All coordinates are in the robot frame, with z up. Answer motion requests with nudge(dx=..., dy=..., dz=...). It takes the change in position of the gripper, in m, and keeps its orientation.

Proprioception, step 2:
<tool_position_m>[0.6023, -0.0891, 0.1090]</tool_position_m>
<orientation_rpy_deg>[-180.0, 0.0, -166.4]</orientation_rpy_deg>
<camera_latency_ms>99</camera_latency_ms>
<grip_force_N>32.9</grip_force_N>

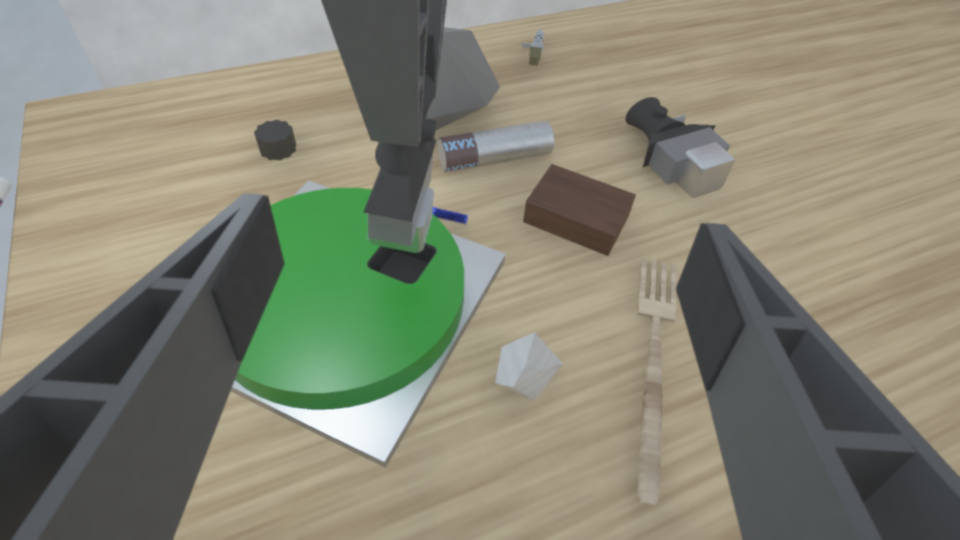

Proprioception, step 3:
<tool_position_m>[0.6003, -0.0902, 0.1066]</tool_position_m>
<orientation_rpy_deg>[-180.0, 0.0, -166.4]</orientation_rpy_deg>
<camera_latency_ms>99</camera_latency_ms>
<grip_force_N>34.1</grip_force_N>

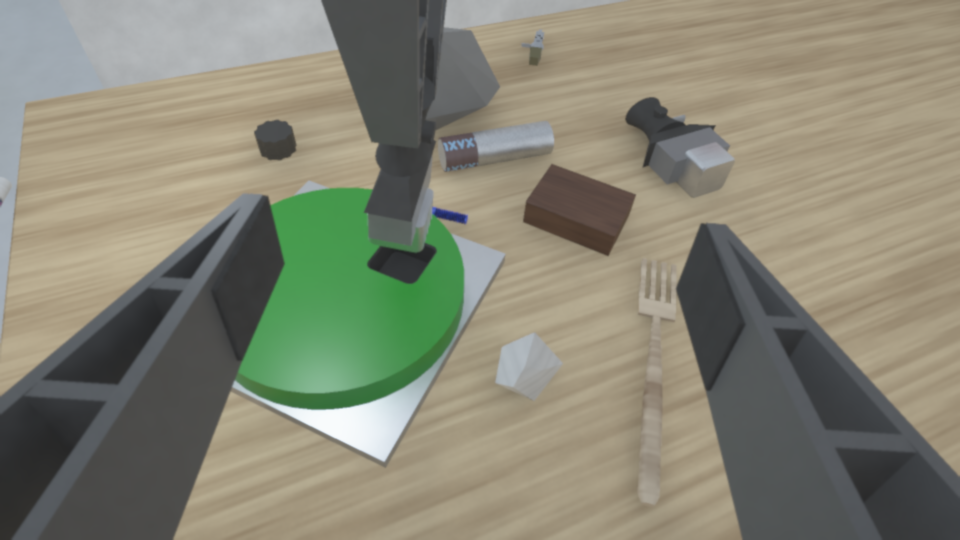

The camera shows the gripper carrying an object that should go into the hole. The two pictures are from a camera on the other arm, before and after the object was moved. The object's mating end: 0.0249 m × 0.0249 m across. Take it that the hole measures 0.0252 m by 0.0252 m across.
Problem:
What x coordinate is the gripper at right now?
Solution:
0.6003 m

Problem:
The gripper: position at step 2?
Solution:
[0.6023, -0.0891, 0.1090]

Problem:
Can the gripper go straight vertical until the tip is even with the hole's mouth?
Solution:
nudge(dx=0.0000, dy=0.0000, dz=-0.0216)

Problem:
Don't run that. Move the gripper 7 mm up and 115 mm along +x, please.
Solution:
nudge(dx=0.1150, dy=0.0000, dz=0.0070)
